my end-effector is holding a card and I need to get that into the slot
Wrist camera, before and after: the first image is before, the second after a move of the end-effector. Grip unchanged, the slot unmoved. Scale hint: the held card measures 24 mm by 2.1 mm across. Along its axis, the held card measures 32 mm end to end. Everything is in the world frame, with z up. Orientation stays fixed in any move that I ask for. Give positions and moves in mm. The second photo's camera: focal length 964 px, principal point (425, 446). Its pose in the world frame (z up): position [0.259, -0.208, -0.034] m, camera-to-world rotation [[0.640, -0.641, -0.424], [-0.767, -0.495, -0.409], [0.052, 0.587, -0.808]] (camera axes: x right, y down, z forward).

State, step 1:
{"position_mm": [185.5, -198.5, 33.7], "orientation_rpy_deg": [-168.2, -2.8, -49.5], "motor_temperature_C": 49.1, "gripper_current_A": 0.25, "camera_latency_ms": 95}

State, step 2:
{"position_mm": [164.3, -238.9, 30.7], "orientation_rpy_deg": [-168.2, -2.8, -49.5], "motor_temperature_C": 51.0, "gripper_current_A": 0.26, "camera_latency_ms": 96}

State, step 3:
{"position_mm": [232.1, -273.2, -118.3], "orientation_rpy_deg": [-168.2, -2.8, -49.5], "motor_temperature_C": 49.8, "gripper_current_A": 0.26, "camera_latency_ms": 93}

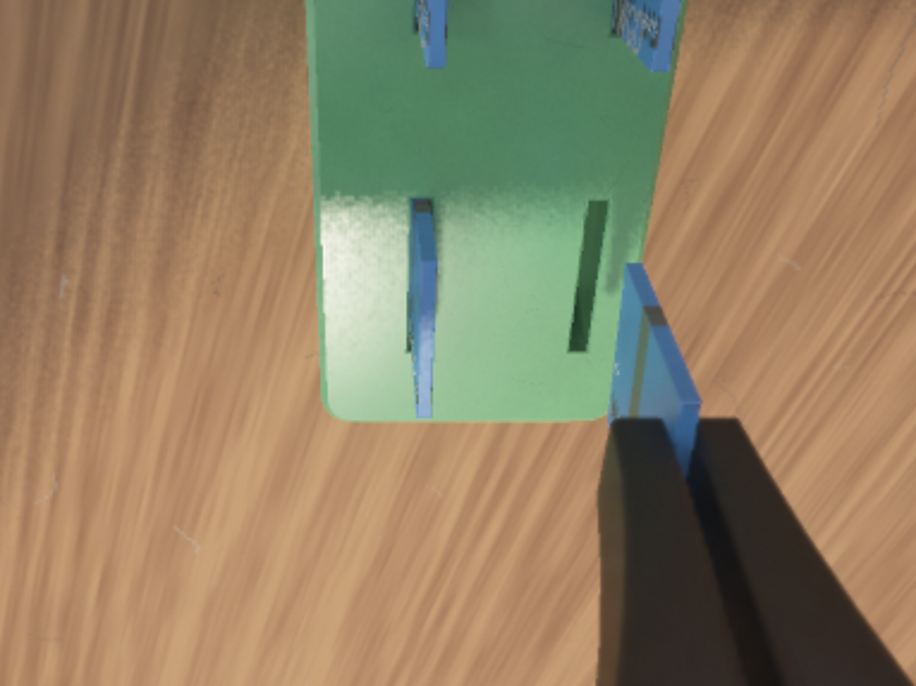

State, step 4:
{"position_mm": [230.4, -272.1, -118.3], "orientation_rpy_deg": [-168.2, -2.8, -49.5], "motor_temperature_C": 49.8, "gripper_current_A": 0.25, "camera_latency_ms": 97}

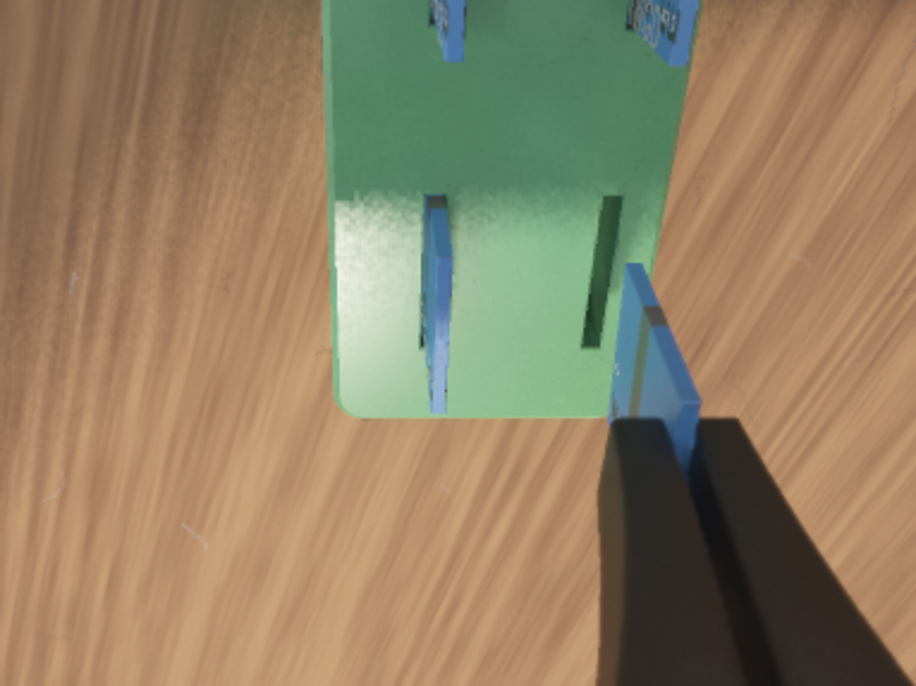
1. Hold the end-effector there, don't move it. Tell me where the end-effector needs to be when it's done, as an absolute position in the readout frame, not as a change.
[230.4, -272.1, -118.3]
